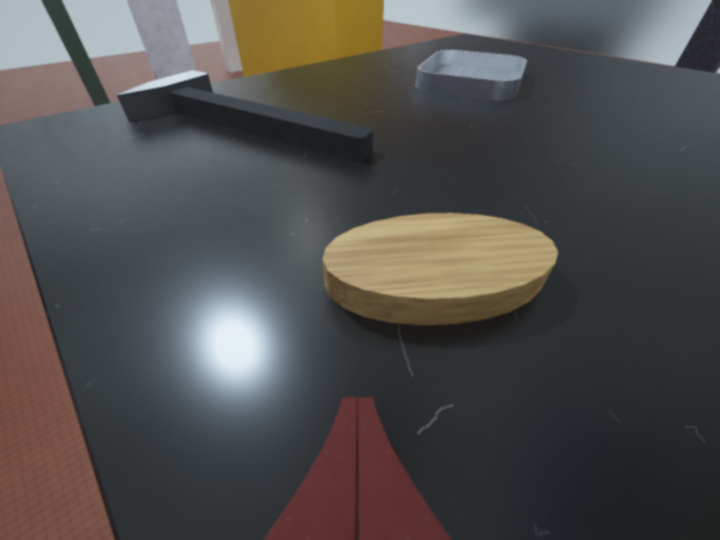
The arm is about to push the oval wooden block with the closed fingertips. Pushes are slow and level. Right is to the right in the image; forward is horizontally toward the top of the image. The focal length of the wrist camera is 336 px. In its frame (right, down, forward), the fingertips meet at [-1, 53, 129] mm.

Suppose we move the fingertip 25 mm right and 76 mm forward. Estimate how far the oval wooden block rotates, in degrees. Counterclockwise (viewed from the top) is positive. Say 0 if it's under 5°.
-12
